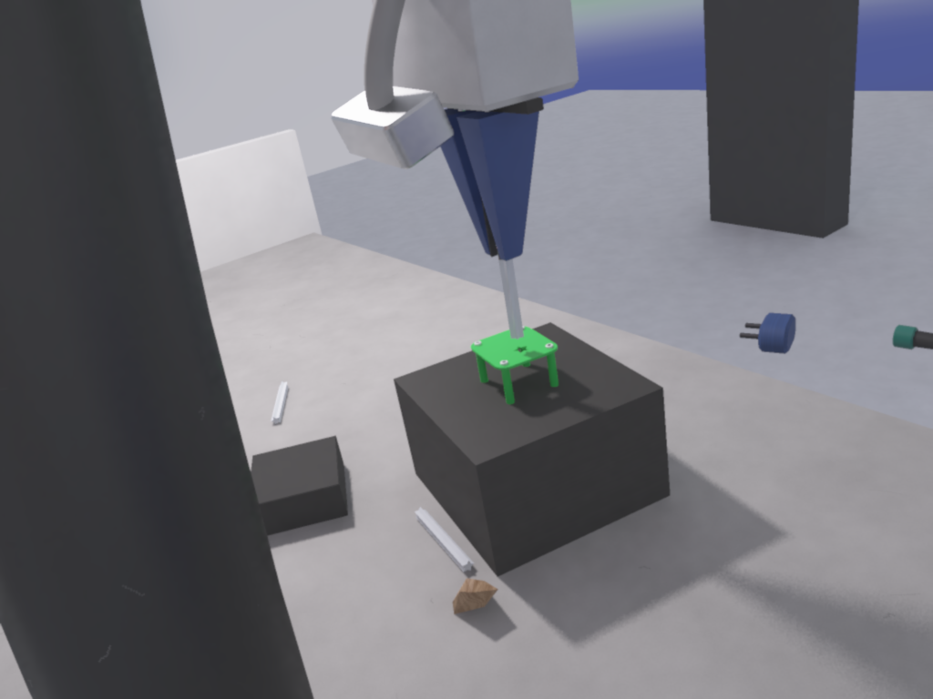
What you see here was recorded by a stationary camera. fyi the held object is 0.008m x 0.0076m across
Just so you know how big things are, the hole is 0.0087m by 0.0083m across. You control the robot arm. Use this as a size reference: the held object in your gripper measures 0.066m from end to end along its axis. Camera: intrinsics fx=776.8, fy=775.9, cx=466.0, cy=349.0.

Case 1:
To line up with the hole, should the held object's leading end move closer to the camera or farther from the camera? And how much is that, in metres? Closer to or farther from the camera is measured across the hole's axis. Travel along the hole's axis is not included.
0.0018 m farther
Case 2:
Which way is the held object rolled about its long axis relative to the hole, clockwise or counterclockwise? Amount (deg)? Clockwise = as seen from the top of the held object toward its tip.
Unclear from this view: somewhere between 17° clockwise and 18° counterclockwise. I'd look again from closer, or from another side.
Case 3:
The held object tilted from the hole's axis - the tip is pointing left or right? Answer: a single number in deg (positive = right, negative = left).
0
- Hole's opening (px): [521, 349]
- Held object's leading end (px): [517, 336]
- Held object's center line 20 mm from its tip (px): [512, 306]
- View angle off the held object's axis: 65°
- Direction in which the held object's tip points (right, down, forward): [0.16, 0.89, 0.43]
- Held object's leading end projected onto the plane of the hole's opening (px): [519, 350]
